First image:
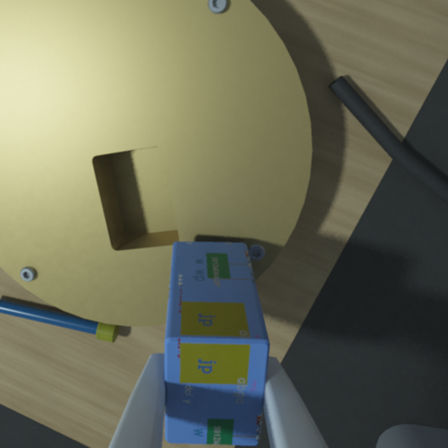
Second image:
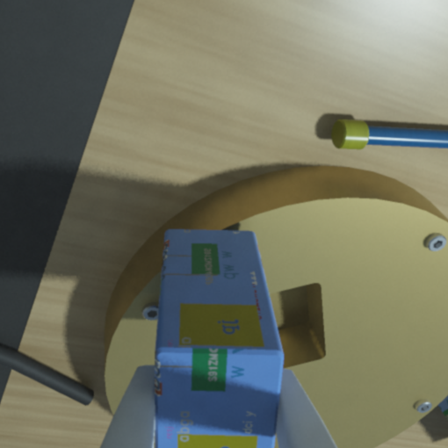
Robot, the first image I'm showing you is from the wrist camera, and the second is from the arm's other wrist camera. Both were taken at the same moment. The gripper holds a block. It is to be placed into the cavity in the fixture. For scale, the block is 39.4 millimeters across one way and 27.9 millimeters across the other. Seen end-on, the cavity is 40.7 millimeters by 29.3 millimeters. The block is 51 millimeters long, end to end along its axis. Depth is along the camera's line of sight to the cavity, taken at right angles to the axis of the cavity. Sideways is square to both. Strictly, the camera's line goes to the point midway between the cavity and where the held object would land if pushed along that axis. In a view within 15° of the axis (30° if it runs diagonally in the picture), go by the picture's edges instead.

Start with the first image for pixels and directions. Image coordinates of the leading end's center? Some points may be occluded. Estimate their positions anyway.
(208, 284)
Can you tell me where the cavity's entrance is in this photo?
(135, 200)
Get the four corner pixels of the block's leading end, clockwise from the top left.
(174, 242), (244, 243), (239, 324), (174, 322)
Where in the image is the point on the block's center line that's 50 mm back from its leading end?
(214, 392)
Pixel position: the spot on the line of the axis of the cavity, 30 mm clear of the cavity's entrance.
(109, 226)
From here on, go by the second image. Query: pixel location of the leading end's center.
(208, 282)
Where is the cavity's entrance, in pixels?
(285, 331)
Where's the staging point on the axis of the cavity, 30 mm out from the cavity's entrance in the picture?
(315, 406)
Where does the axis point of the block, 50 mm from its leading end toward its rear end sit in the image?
(215, 414)
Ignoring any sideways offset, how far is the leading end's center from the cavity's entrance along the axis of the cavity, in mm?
4 mm
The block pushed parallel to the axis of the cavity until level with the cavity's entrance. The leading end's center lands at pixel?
(205, 272)
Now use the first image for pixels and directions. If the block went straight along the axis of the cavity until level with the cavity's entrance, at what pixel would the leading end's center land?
(209, 279)
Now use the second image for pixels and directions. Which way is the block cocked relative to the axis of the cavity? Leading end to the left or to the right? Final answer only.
Right
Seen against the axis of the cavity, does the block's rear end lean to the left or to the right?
Left
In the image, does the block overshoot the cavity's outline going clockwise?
Yes.
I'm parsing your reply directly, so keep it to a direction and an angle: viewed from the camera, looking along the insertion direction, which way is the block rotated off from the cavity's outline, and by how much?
clockwise 11.9°
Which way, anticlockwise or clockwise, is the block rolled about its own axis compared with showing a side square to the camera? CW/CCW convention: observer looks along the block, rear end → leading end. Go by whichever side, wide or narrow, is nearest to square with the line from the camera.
Clockwise
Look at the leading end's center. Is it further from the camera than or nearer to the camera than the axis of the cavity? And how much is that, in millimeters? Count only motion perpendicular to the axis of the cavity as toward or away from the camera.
Nearer, 39 mm
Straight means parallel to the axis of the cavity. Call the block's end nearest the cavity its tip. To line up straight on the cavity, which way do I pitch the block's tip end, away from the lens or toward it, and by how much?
Toward the lens, 9.7°
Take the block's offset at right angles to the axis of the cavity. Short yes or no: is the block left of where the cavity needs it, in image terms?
Yes
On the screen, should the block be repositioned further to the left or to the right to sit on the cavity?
It should be repositioned further to the right.
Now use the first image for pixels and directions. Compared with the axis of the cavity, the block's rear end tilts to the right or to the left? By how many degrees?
Right, 11.2°
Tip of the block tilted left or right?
Left
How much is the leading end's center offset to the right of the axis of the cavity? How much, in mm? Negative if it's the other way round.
41
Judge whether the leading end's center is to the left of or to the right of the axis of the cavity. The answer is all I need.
Right
